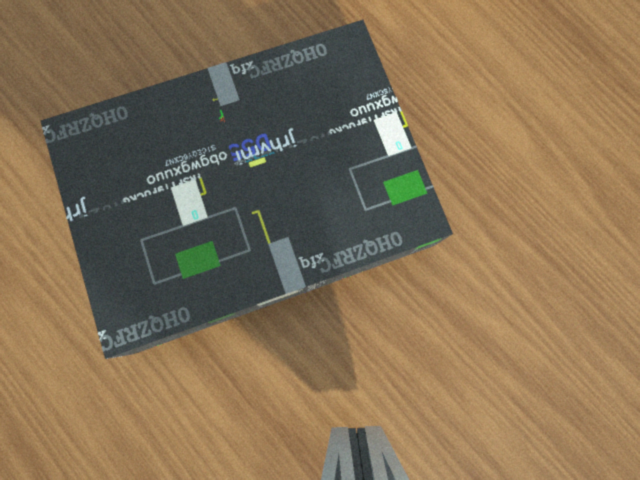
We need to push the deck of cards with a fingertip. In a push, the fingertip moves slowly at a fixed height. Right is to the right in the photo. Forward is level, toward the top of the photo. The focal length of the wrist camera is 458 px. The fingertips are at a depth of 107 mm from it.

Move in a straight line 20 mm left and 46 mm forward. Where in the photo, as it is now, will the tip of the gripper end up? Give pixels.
[275, 243]

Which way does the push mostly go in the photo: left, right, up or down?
up

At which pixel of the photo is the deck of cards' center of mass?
[248, 186]

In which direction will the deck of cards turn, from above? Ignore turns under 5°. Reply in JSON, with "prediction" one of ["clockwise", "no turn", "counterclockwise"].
{"prediction": "no turn"}
